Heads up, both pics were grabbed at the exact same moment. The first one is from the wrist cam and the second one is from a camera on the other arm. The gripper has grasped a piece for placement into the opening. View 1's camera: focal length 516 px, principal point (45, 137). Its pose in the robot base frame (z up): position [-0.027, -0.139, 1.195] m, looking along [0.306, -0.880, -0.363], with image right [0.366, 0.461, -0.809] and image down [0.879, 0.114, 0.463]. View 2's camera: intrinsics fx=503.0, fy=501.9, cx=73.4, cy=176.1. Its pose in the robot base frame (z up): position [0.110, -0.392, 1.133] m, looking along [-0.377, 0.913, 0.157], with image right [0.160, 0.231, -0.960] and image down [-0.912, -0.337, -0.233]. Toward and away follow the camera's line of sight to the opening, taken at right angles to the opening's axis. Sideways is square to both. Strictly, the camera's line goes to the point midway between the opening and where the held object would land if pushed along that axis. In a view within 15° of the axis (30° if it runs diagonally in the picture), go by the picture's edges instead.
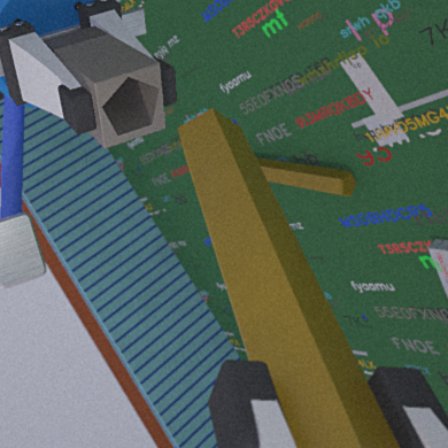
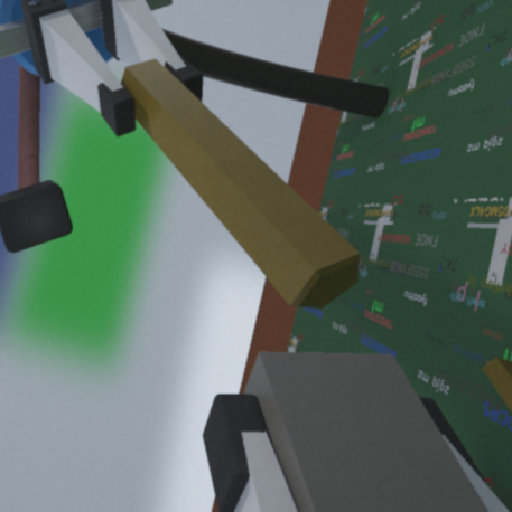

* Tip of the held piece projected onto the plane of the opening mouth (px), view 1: (168, 107)
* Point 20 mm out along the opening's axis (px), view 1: (157, 127)
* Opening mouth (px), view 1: (132, 106)
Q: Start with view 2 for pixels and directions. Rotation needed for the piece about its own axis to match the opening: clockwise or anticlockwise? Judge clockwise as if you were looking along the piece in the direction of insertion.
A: Anticlockwise
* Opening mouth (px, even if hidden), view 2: (304, 392)
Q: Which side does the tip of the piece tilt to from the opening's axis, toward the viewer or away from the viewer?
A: Away
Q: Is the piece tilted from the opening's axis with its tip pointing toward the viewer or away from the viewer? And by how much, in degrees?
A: 16° away
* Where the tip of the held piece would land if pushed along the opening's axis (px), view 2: (384, 379)
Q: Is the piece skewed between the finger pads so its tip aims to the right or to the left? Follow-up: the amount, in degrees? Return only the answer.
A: 0°
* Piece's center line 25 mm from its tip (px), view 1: (224, 179)
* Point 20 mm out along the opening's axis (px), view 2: (274, 318)
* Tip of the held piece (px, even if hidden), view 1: (206, 133)
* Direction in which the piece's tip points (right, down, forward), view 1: [0.04, -0.57, 0.82]
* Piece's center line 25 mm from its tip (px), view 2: (269, 220)
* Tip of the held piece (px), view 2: (331, 287)
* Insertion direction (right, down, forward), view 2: [0.00, 0.56, -0.83]
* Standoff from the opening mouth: 26.0 mm
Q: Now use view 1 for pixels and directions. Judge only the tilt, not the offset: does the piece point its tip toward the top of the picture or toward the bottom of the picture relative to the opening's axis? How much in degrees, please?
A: 20° up
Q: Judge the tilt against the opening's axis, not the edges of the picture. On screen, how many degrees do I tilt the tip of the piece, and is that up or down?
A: 20°, down
